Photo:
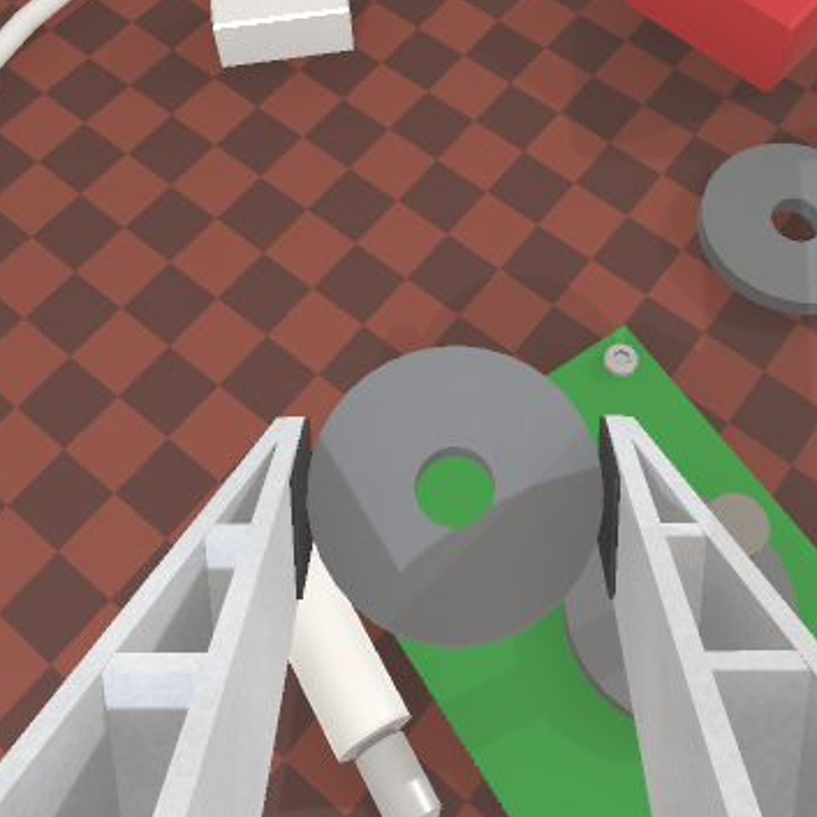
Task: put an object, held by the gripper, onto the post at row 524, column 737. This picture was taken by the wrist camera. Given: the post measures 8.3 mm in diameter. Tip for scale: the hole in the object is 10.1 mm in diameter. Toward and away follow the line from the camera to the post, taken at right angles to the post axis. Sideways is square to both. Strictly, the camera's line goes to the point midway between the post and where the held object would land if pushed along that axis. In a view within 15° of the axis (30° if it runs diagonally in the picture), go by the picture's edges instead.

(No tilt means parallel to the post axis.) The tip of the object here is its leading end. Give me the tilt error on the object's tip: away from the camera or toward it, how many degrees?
Away from the camera, 7°
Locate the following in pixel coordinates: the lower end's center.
(455, 495)
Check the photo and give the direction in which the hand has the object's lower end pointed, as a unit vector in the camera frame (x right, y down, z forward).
[0.02, 0.44, 0.90]
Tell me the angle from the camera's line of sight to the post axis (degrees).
22°
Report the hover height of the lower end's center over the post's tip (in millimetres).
2.2 mm
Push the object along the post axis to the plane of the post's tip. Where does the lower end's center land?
(455, 500)
